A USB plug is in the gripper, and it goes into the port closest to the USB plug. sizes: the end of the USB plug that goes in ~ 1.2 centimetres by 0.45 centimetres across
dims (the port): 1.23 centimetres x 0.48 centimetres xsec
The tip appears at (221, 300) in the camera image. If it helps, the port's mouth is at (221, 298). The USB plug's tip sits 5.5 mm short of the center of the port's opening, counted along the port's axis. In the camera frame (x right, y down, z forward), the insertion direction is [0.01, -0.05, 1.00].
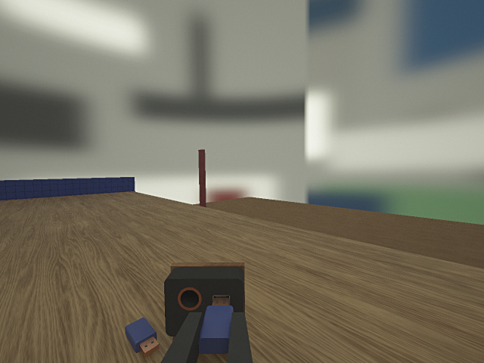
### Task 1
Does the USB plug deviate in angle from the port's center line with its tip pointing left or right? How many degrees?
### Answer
left, 1 deg
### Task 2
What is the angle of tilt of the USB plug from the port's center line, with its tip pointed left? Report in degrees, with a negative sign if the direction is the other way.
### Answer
+1
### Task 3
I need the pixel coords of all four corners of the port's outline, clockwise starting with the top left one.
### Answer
(213, 295), (229, 295), (229, 301), (213, 301)
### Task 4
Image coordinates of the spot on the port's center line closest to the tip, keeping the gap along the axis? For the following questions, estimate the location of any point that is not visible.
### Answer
(220, 303)
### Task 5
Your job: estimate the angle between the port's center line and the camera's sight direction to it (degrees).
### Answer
33 deg
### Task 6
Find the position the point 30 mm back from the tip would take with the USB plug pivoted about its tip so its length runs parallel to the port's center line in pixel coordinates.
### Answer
(216, 332)
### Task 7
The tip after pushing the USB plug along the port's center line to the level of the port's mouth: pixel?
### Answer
(222, 296)
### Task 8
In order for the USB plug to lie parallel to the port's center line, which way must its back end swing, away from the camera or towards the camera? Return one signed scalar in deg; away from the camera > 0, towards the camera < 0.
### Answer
0
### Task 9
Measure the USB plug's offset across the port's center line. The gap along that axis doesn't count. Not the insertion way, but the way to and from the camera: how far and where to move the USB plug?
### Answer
2.2 mm farther from the camera
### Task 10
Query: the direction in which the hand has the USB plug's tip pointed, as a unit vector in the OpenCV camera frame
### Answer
[0.00, -0.06, 1.00]
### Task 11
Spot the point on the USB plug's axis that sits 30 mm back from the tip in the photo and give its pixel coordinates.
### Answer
(216, 332)
